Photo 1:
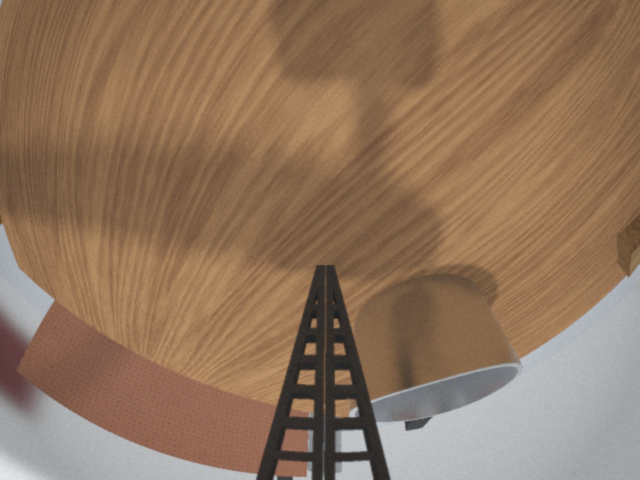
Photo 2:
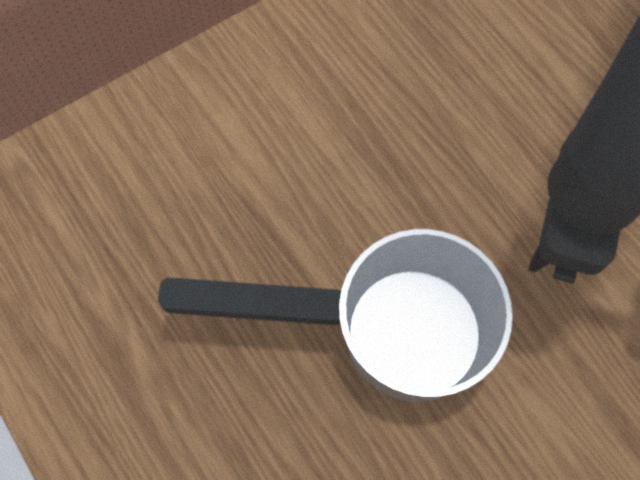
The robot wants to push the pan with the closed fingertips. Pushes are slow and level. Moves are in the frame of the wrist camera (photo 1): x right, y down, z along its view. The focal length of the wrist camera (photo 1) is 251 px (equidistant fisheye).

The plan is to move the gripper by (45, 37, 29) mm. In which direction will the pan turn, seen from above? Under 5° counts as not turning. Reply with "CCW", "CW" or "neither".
neither

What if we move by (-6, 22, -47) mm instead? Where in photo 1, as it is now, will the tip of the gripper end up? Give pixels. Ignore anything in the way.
(310, 350)

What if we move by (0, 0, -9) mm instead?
(325, 270)

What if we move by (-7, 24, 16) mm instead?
(311, 306)

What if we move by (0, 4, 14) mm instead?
(324, 272)

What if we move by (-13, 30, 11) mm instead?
(301, 320)
